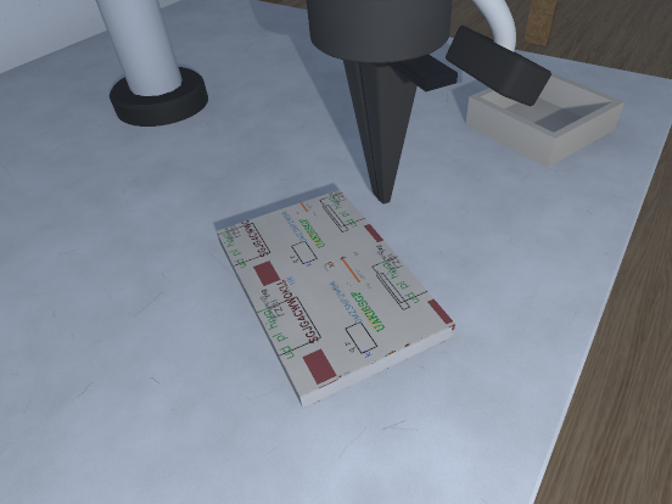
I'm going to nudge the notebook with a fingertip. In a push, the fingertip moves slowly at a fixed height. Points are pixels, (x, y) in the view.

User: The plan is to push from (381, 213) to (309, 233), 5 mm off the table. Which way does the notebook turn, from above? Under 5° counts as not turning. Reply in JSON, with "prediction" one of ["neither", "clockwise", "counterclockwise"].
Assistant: {"prediction": "counterclockwise"}
